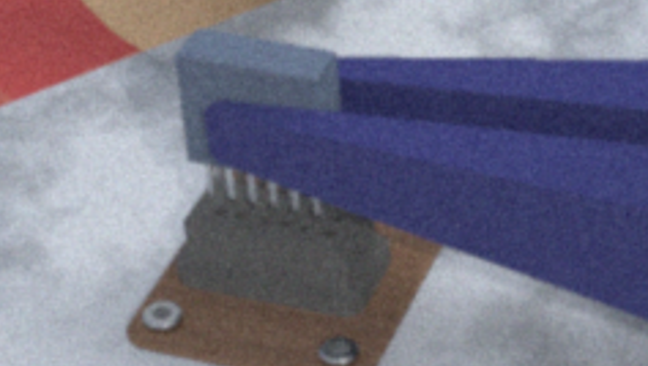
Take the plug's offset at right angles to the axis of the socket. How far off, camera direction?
1.4 mm too far from the camera.
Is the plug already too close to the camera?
No
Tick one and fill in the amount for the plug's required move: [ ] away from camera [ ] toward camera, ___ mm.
Toward camera, 1.4 mm
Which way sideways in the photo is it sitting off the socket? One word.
left
